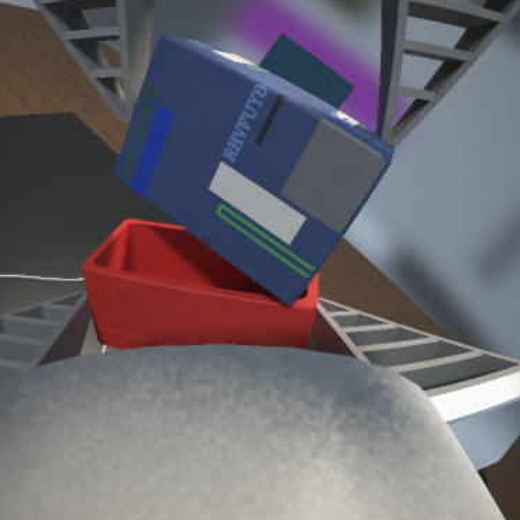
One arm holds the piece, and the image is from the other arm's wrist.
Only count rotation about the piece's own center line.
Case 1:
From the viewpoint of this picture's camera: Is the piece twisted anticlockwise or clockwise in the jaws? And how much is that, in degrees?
Clockwise, 17.6°
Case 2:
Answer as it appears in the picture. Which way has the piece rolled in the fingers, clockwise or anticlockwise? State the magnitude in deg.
Clockwise, 17.6°
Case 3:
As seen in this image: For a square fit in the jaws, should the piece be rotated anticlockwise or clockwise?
Anticlockwise
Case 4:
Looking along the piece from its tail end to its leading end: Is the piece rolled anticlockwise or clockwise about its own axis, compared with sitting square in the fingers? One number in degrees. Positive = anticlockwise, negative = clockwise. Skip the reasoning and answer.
-17.6
